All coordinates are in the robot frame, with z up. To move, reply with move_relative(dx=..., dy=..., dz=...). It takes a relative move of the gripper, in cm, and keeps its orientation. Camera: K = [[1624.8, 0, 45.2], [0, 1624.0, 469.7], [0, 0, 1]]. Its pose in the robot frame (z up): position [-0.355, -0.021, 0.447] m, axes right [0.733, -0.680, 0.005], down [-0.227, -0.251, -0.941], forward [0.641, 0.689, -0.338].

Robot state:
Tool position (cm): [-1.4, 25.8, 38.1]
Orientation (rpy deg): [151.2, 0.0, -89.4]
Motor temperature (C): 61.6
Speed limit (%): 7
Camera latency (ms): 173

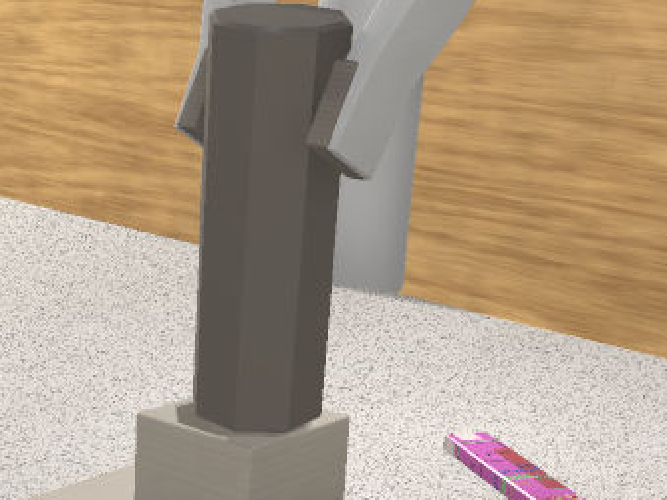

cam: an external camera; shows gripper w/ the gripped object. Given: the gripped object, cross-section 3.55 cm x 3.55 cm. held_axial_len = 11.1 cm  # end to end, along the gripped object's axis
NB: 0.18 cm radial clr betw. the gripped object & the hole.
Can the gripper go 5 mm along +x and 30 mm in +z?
move_relative(dx=0.5, dy=0.0, dz=3.0)
